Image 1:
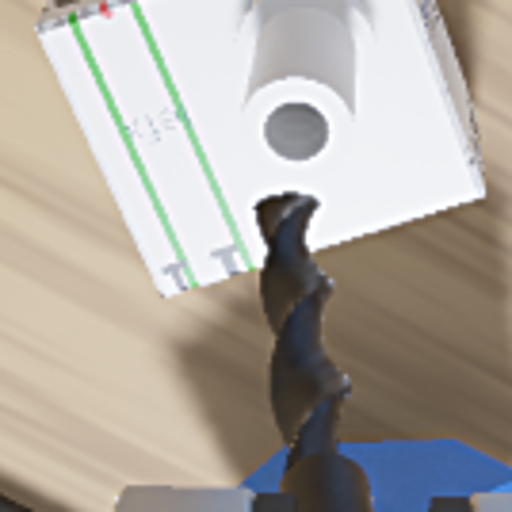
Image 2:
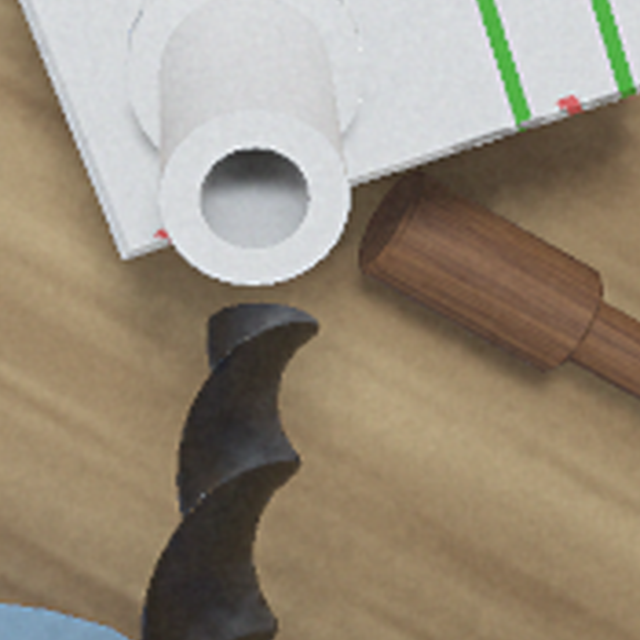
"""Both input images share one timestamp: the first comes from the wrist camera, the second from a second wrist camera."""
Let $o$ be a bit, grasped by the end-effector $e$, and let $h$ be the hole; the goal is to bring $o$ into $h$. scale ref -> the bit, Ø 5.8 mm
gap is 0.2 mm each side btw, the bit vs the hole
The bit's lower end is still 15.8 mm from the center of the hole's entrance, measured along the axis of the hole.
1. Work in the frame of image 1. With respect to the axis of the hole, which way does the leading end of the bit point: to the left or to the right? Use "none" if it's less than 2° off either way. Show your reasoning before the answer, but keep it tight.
Leading end at (287,205)
30 mm back along its center line: (311,397)
If it were straight, that would be at (263,398)
The difference has a component of 47.9 px to the right
At about 14.72 px/mm, that's 47.9 / 14.72 = 3.3 mm
Its tail end leans asin(3.3 / 30) = 6° that way, so its leading end points to the left
Answer: left
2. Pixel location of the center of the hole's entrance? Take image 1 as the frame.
(296,131)
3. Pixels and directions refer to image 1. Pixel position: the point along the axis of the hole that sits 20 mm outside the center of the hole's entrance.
(284,229)
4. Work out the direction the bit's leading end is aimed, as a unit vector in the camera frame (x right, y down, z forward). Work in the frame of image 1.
[-0.12, -0.42, 0.90]
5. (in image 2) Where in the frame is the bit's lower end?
(263,325)
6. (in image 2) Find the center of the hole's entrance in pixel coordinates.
(254,198)
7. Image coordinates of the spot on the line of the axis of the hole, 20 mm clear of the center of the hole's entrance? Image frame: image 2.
(266,360)
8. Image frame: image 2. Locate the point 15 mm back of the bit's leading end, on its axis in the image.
(238,468)
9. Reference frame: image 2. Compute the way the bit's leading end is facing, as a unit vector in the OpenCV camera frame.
[0.10, -0.43, 0.90]
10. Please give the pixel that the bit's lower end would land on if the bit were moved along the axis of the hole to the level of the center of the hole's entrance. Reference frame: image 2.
(254,201)
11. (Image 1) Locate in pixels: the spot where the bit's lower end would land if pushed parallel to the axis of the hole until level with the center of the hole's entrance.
(296,130)
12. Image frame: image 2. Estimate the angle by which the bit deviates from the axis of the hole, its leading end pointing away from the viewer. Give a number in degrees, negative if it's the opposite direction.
1
